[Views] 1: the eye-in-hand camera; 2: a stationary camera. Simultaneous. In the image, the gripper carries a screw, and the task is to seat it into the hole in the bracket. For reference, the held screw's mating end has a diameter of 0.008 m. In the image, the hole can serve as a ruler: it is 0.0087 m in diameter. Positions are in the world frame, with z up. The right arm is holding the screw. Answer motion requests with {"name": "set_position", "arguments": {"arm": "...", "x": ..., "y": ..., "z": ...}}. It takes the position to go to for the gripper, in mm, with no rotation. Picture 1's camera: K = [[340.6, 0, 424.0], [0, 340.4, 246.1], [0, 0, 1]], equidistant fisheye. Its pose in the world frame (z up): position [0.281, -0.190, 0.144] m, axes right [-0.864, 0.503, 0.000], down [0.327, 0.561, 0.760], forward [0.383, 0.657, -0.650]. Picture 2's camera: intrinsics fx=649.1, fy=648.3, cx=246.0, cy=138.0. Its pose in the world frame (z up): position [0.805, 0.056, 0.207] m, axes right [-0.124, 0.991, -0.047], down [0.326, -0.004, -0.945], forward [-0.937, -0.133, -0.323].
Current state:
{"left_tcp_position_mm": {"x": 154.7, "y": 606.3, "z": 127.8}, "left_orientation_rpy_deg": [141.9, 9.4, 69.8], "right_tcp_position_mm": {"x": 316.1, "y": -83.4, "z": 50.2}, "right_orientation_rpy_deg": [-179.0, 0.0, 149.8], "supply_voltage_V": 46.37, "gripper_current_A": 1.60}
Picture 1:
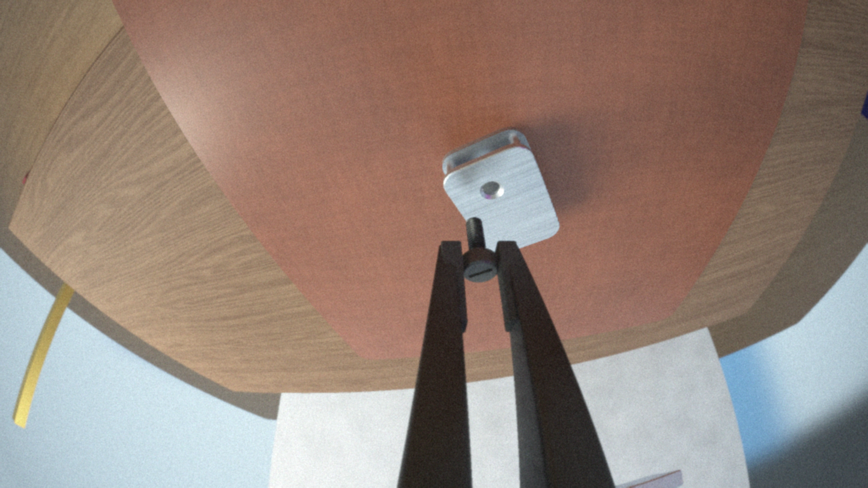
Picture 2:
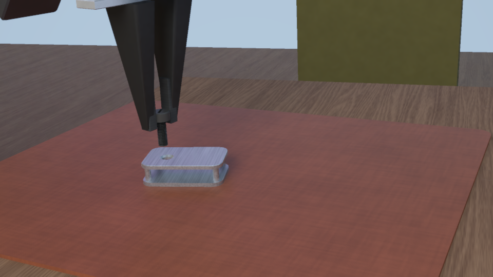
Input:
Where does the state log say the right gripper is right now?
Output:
{"x": 316.1, "y": -83.4, "z": 50.2}

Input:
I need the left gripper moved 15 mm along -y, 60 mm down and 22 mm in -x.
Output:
{"name": "set_position", "arguments": {"arm": "left", "x": 132.7, "y": 591.3, "z": 67.8}}
